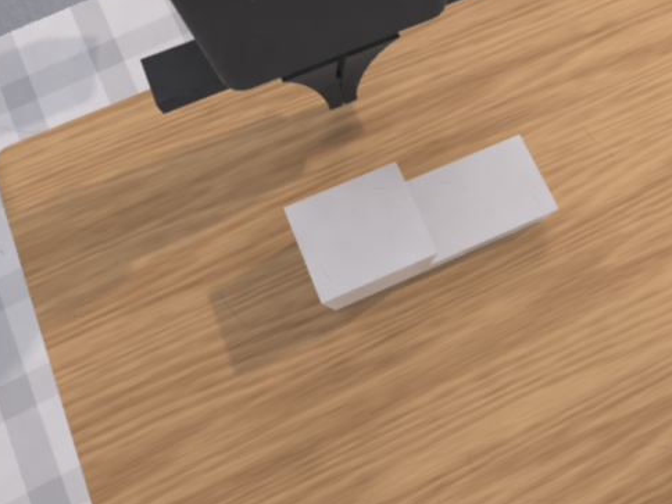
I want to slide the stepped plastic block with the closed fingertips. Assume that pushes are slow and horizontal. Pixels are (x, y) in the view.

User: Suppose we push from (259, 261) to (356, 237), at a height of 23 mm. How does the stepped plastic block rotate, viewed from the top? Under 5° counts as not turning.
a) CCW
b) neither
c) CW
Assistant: b
